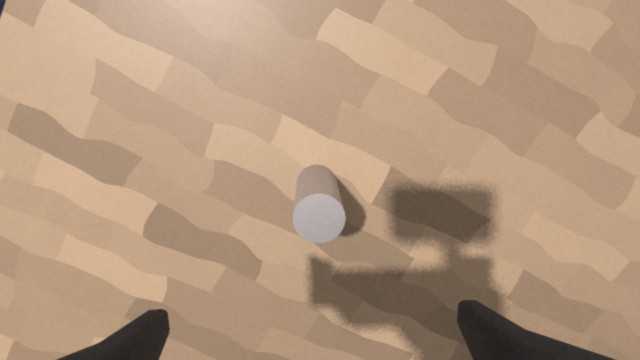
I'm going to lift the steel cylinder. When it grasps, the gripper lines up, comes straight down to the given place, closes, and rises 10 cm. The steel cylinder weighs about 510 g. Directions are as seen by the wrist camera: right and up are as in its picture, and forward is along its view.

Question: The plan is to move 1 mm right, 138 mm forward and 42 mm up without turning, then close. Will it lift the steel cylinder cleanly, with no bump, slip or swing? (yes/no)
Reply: yes

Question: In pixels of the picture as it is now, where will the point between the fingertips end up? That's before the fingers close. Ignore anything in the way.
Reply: (318, 186)

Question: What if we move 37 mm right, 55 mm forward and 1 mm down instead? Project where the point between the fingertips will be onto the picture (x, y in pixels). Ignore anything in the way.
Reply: (393, 280)

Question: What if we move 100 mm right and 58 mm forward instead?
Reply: (520, 276)

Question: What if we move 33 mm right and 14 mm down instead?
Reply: (411, 356)

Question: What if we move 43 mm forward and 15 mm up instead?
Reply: (315, 250)

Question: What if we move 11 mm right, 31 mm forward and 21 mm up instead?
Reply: (340, 241)

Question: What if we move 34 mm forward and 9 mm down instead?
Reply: (315, 310)

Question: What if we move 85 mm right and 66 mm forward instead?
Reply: (482, 272)

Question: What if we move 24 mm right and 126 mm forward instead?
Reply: (353, 251)
